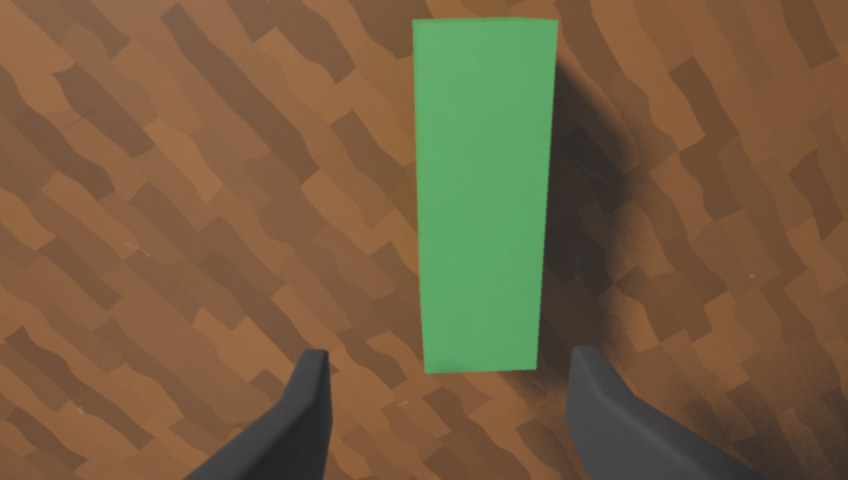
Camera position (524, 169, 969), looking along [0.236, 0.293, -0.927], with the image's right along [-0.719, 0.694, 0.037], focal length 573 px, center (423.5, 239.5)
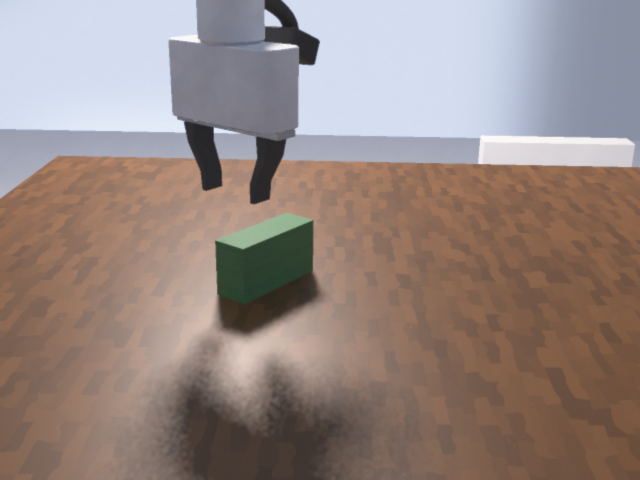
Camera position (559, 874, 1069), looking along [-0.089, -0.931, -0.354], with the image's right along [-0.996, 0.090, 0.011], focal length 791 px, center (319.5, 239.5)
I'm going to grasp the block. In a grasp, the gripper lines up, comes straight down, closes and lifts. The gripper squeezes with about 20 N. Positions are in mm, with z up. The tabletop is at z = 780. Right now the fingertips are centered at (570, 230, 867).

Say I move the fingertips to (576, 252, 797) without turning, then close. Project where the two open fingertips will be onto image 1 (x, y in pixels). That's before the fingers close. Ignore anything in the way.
(391, 311) and (540, 309)

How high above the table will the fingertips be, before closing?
17 mm

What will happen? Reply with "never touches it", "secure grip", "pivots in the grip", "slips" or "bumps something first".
secure grip
